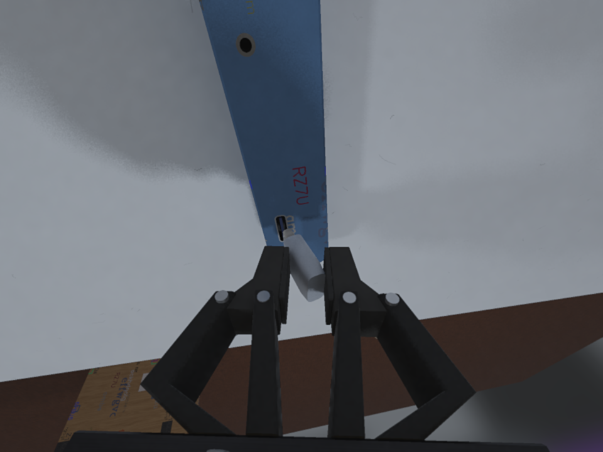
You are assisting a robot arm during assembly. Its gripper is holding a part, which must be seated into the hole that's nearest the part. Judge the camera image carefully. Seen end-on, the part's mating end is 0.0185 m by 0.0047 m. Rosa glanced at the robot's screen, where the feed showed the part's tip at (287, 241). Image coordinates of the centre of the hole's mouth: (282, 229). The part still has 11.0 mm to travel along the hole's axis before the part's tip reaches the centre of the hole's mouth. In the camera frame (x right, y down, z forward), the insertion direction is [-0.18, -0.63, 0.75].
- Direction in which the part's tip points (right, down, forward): [-0.42, -0.58, 0.69]
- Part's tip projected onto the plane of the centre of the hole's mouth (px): (285, 228)
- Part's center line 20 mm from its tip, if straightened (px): (293, 270)
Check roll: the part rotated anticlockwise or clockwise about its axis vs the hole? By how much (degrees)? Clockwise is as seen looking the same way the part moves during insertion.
Clockwise, 5 deg
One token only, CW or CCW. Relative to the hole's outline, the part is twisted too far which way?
CW
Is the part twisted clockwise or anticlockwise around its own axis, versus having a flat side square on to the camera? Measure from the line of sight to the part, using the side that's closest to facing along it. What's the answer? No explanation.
Clockwise
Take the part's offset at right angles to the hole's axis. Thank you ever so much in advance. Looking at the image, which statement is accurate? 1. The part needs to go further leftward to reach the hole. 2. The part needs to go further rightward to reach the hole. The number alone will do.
1
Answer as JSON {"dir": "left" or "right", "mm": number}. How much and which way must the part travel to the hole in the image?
{"dir": "left", "mm": 1}
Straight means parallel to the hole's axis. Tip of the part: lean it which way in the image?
Right
